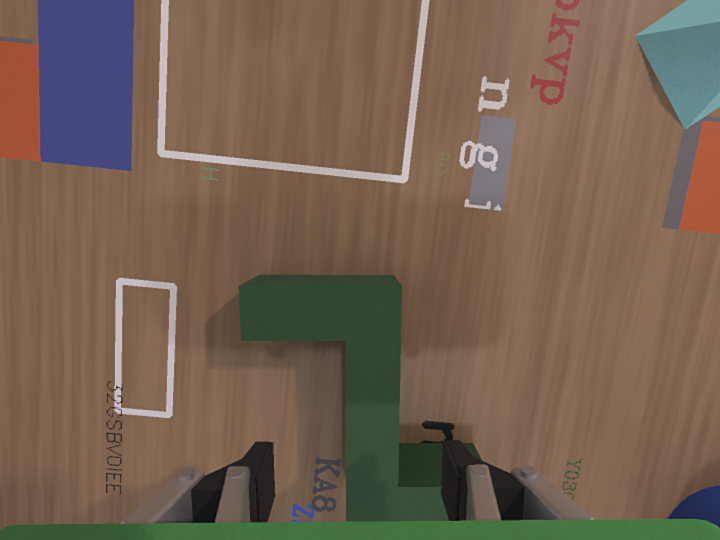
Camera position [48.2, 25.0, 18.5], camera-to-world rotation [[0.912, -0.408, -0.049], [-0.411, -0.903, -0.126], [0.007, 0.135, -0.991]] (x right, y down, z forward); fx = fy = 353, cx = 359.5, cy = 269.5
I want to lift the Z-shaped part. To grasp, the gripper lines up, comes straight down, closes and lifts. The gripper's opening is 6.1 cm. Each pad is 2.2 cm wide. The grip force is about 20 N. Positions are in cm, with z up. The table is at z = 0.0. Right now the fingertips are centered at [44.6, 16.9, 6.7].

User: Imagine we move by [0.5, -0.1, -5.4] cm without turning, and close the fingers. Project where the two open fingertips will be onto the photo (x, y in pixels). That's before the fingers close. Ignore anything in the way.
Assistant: [308, 395] and [426, 394]

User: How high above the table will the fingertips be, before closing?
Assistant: 1.4 cm

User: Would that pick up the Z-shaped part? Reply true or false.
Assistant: true

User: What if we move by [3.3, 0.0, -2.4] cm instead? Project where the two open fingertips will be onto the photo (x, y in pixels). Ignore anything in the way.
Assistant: [356, 401] and [499, 400]

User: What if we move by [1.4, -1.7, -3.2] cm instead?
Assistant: [335, 438] and [468, 437]

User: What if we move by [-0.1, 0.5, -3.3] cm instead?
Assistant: [284, 410] and [418, 409]

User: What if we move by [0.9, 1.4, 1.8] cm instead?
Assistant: [266, 461] and [465, 459]
